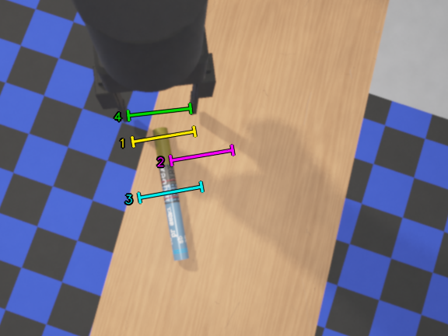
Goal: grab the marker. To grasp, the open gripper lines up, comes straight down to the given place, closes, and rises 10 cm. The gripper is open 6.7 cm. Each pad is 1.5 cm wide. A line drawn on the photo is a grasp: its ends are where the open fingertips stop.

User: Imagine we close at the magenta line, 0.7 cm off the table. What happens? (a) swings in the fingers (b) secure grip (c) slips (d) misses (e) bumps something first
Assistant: e
